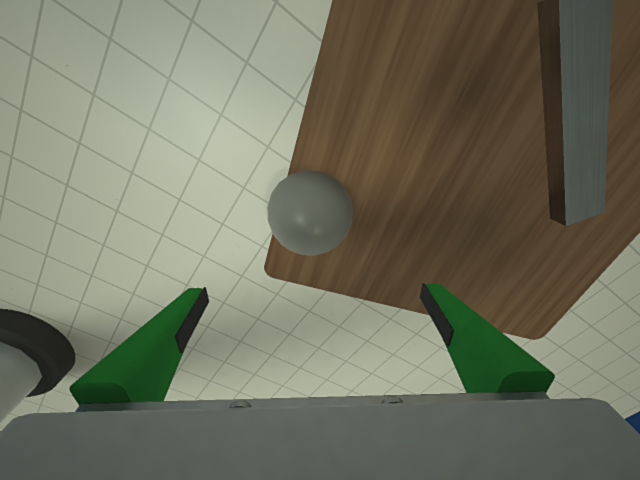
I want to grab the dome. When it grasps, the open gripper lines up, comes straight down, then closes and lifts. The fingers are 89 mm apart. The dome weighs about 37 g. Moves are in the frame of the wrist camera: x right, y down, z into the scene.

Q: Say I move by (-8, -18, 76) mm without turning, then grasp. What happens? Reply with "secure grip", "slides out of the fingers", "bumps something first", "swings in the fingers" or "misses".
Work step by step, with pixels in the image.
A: Open fingertips: (242, 246) and (368, 245)
Their height above the table: 17 mm
Way in: clear.
The fingers overlap it by 10 mm from their tips.
They meet a corner or a slope.
That's too steep for friction to hold.
Answer: slides out of the fingers
